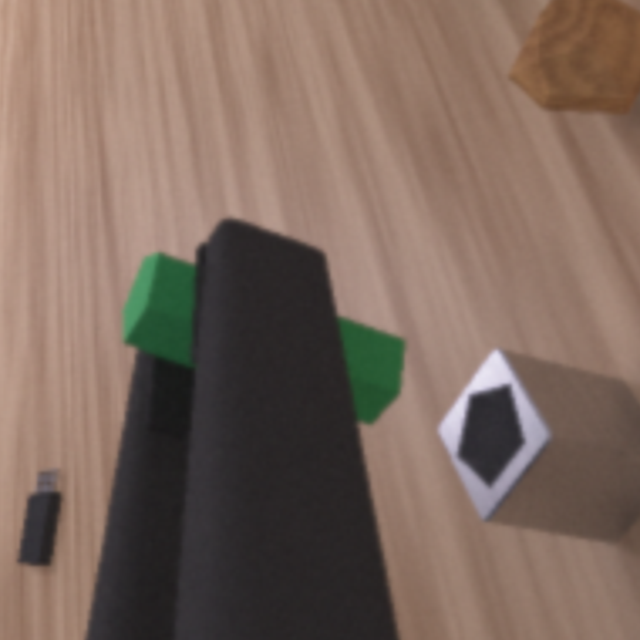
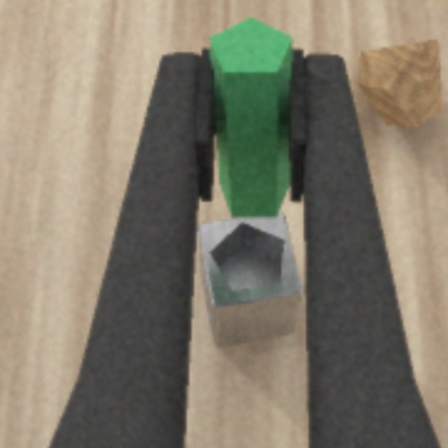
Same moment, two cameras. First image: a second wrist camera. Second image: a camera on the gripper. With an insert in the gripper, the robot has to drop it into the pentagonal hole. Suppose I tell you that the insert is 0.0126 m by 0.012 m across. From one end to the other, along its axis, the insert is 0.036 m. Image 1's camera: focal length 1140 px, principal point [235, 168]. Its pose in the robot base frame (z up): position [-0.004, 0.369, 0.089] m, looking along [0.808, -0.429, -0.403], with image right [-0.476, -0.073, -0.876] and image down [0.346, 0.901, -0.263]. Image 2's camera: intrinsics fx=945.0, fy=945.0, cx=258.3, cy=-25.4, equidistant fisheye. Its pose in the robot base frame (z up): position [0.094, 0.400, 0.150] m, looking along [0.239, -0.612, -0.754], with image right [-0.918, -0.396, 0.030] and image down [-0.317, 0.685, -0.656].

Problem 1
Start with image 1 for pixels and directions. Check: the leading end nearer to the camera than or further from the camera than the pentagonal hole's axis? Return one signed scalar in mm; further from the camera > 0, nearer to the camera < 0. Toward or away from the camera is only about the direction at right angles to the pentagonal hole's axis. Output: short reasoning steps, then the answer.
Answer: Image 1: leading end at [383, 378], pentagonal hole at [489, 432]
Image 2: leading end at [254, 193], pentagonal hole at [249, 257]
Let g be the gap along the axis, d the offset away from image 1's camera, and s the offset downward in image 1
s ≈ -4.1 mm
In image 1 it looks 15.0 mm out along the axis: 0.78 g + 0.63 d + 0.01 s = 15.0
In image 2 it looks 0.3 mm across the axis (right is positive): -0.78 d - 0.62 s = 0.3
Solving: g = 17.0 mm, d = 2.9 mm
Answer: 2.9
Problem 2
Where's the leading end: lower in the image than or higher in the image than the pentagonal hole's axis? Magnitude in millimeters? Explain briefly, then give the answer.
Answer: Leading end at [383, 378], pentagonal hole at [489, 432]
Gap along the axis ≈ 17.0 mm
Pushed straight in, it lands at [482, 400]
Its miss has a component of 29.4 px toward the top of the picture
Scale that way ≈ 7.2 px/mm
Offset = 29.4 / 7.2 = 4.1 mm
Answer: Higher, 4.1 mm
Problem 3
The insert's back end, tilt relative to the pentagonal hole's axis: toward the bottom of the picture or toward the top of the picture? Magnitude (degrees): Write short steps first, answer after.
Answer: Leading end at [383, 378]
30 mm back along its center line: [181, 308]
If it were straight, that would be at [186, 333]
The difference has a component of 23.3 px toward the top of the picture
At about 7.91 px/mm, that's 23.3 / 7.91 = 2.9 mm
Its back end leans asin(2.9 / 30) = 6° that way, so its leading end points toward the bottom of the picture
Answer: Up, 6 degrees
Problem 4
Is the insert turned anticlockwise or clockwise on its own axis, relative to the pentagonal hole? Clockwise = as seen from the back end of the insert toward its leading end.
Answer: Clockwise
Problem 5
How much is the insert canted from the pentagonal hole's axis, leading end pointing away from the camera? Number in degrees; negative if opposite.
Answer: -8
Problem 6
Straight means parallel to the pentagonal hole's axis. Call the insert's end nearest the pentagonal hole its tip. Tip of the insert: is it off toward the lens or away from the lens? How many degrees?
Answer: Toward the lens, 8°
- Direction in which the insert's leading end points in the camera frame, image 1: [0.90, 0.35, 0.25]
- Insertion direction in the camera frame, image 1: [0.88, 0.26, 0.40]
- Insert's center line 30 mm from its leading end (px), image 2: [251, 74]
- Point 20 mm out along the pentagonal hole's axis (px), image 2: [252, 210]
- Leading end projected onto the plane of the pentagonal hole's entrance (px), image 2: [252, 234]
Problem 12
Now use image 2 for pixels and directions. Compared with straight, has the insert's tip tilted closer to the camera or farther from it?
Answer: Closer to the camera.
